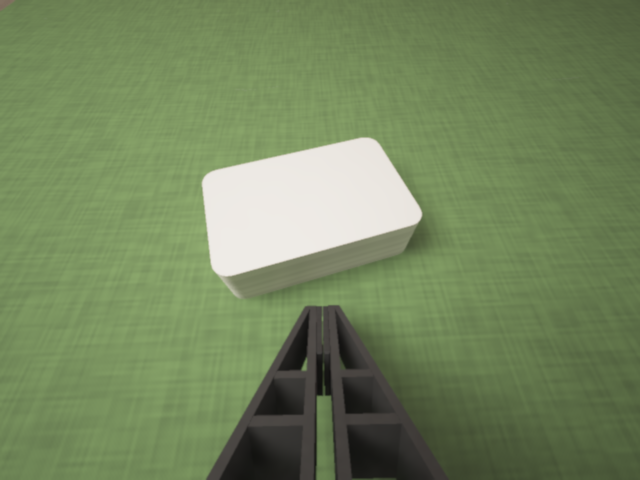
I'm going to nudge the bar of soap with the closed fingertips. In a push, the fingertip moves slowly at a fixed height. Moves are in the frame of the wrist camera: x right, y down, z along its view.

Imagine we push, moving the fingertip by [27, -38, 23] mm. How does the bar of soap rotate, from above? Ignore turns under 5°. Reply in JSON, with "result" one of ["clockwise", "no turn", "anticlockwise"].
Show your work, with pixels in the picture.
The push goes from [322, 324] to [385, 217].
In the picture, it goes mostly up.
The center of mass is at [308, 213].
The push's line passes right of the center of mass.
Pushing up, right of the center of mass, turns it counterclockwise.
Answer: {"result": "anticlockwise"}
